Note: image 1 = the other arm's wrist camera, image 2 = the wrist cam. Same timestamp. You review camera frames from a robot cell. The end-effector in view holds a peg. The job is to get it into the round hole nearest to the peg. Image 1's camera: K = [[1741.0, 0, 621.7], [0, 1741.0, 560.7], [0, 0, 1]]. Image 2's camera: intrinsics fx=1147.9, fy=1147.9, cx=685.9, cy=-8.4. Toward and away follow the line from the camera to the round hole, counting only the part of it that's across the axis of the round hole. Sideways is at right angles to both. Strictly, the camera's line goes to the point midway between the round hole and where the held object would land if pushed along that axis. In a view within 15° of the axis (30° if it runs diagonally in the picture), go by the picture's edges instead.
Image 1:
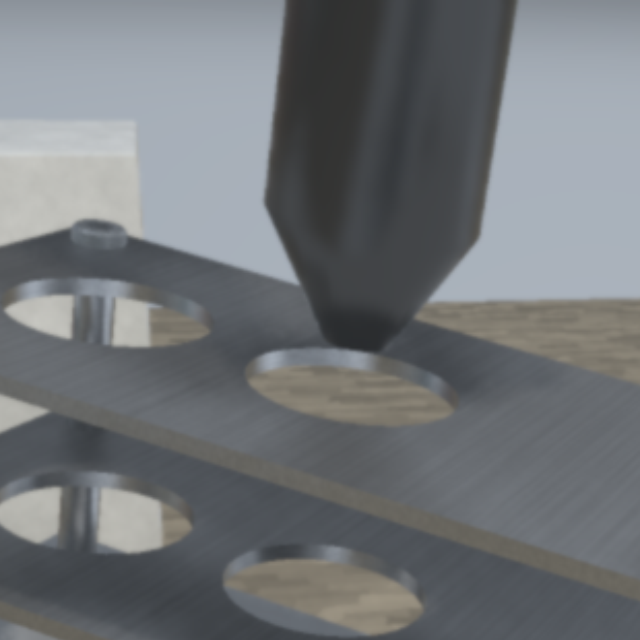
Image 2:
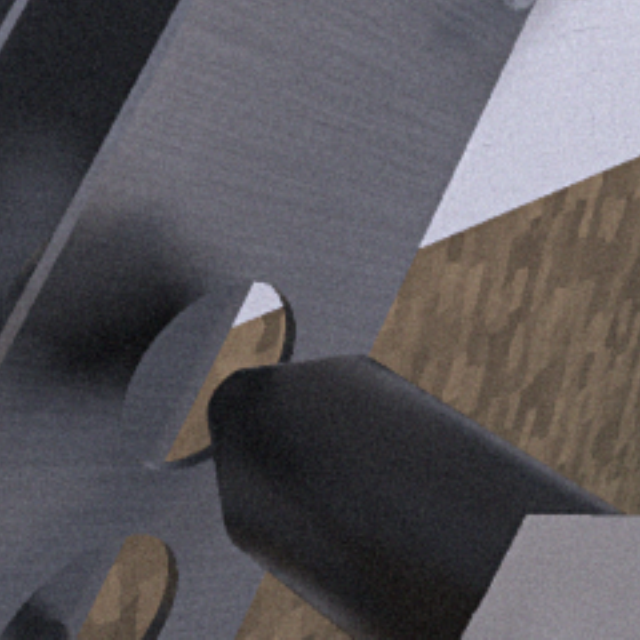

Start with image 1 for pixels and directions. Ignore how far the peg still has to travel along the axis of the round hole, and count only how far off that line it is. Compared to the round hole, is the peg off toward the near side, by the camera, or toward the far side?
Toward the far side, 0.8 mm.
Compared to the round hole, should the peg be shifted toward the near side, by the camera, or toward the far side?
Toward the near side, 0.8 mm.
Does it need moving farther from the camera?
No.
